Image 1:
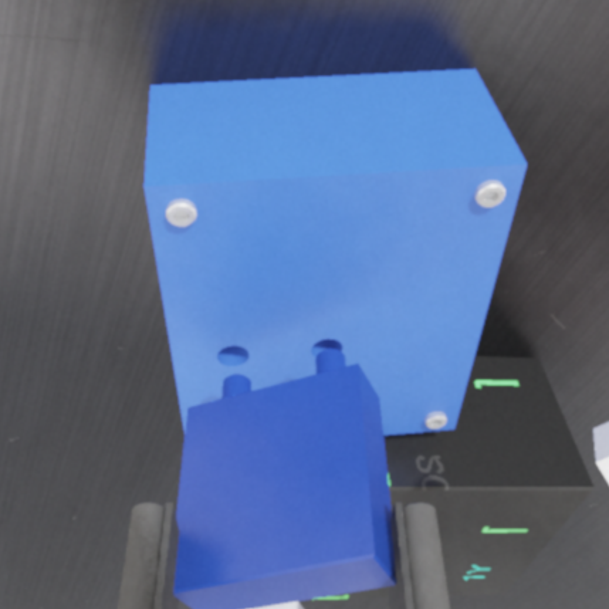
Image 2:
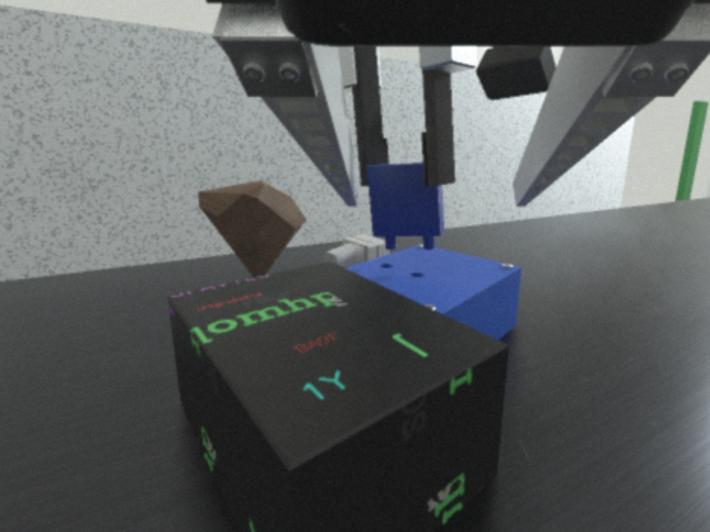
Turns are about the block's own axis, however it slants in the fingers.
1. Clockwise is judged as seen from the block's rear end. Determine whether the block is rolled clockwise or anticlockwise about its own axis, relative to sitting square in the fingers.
anticlockwise

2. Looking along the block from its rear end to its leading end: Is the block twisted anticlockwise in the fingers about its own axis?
yes
